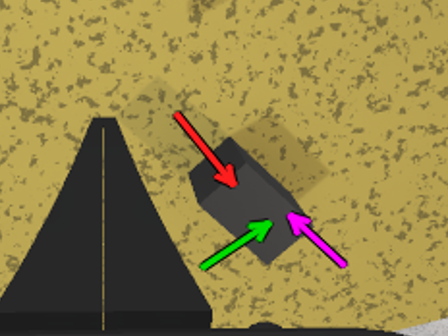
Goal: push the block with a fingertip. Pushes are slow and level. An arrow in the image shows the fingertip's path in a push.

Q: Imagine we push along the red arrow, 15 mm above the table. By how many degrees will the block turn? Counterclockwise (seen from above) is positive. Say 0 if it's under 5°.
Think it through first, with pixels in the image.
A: The push goes from [177, 115] to [232, 183].
In the image, it goes mostly down.
The center of mass is at [247, 198]. Projected to the push's height, it's at [252, 207].
The push's line passes through the center of mass.
Pushing down, through the center of mass, slides it with almost no turn.
Answer: 0
